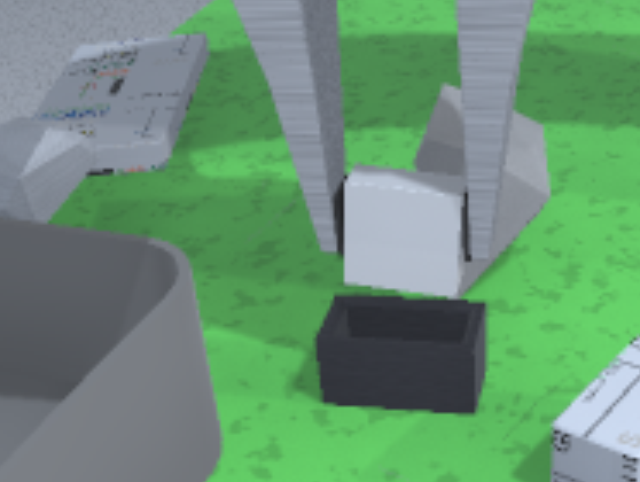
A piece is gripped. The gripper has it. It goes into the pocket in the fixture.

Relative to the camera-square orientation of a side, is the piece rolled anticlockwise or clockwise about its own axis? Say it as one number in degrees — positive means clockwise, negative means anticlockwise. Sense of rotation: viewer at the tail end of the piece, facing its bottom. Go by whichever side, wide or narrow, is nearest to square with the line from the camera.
10
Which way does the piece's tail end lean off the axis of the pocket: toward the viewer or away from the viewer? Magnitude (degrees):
1 degree toward
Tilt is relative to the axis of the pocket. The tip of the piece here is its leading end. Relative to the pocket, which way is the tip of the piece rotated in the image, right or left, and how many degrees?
Left, 5 degrees
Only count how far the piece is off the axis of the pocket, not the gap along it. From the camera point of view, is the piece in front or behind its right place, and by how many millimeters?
Behind, 5.2 mm
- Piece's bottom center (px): x=403, y=280
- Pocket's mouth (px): x=401, y=320
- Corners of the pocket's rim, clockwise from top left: x=345, y=301, x=470, y=307, x=461, y=340, x=331, y=332
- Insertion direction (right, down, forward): [0.04, 0.80, 0.60]
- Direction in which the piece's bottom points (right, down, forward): [-0.05, 0.79, 0.61]
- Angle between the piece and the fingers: 6 degrees
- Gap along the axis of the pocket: 8.0 mm
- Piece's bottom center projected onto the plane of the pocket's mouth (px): x=405, y=308
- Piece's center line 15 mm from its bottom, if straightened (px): x=399, y=225
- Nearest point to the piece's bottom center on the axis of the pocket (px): x=399, y=291
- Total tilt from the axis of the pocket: 6 degrees
